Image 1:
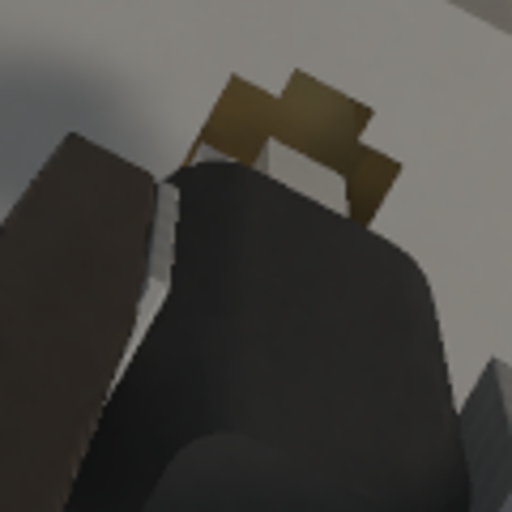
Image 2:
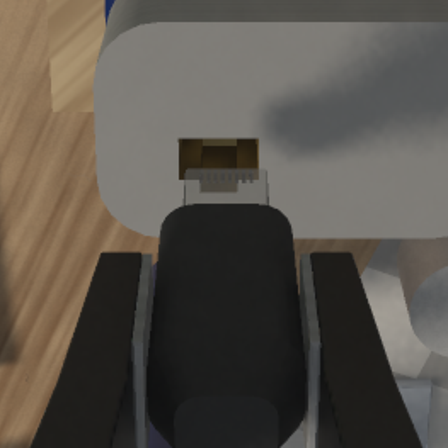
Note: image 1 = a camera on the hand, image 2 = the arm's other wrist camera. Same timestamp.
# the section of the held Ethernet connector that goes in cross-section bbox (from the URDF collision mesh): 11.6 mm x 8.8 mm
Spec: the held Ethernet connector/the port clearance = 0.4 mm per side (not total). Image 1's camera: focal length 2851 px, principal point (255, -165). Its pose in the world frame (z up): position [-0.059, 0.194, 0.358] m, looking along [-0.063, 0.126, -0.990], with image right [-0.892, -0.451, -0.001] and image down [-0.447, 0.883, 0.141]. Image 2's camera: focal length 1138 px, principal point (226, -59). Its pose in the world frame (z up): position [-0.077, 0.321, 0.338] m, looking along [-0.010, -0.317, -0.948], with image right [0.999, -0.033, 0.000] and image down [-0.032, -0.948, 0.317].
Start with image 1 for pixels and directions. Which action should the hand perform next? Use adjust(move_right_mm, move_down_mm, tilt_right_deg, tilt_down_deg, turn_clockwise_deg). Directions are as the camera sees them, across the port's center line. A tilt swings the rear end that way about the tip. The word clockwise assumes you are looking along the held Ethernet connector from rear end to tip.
adjust(1.8, -1.0, 0, 0, 0)

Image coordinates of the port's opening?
(290, 168)

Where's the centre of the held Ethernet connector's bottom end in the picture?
(261, 235)

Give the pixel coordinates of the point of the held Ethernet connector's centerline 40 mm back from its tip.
(261, 484)

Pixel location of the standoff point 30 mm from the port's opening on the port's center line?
(297, 314)

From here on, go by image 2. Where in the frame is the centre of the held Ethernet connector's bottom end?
(226, 188)

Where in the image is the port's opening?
(218, 159)

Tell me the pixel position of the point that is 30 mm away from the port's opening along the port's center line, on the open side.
(217, 275)

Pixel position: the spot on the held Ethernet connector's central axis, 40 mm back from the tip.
(226, 377)

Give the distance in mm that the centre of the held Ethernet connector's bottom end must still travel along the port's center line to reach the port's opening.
11.6 mm

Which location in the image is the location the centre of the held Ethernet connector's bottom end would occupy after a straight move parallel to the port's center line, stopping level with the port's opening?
(226, 149)

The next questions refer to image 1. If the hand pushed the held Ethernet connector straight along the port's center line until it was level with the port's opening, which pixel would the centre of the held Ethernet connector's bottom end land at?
(261, 184)

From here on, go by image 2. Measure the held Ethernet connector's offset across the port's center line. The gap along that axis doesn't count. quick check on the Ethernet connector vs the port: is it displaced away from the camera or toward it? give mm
toward the camera, 1.8 mm

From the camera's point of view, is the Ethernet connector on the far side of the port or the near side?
The near side
